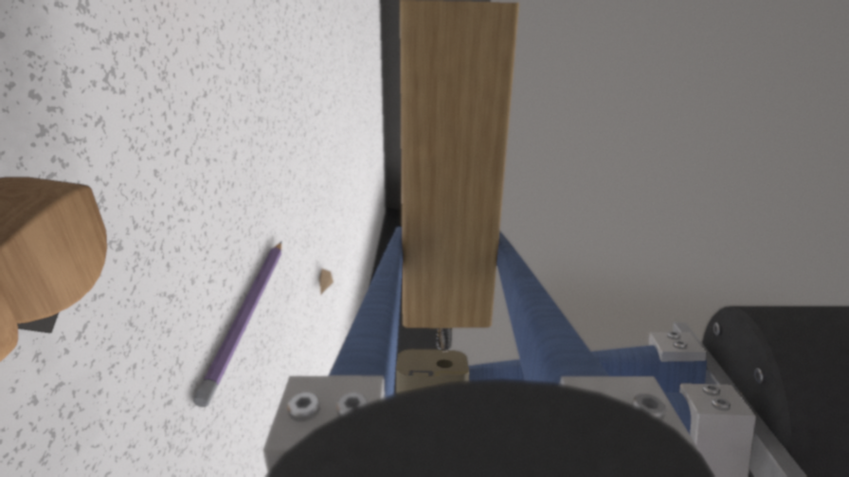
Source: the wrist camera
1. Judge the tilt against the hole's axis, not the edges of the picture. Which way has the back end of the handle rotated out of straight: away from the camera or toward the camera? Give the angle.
Toward the camera, 11°
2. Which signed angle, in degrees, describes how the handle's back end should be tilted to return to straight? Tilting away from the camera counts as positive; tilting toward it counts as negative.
+11°
